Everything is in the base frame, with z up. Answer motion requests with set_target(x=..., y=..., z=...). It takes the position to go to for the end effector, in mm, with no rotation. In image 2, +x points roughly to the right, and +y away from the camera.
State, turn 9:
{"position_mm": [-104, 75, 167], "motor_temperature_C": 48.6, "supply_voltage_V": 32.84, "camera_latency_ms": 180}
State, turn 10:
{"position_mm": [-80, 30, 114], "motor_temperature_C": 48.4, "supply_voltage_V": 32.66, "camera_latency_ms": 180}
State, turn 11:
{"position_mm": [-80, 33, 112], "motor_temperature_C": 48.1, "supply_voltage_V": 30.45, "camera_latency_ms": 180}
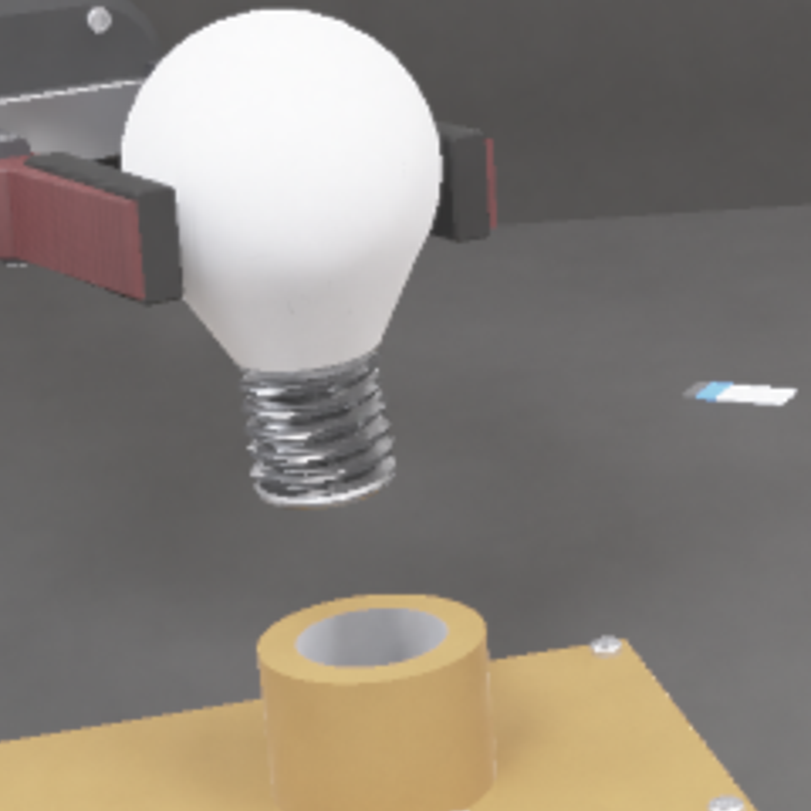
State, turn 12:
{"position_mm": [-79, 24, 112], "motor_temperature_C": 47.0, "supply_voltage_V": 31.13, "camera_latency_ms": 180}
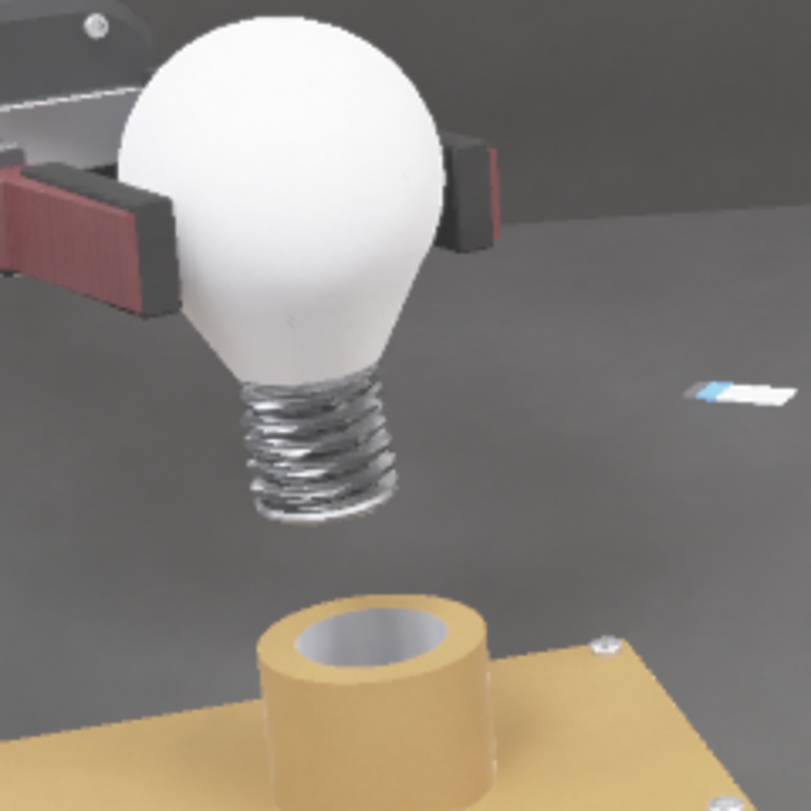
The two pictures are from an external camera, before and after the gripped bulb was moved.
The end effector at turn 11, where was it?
[-80, 33, 112]

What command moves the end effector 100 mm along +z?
set_target(x=-79, y=24, z=212)
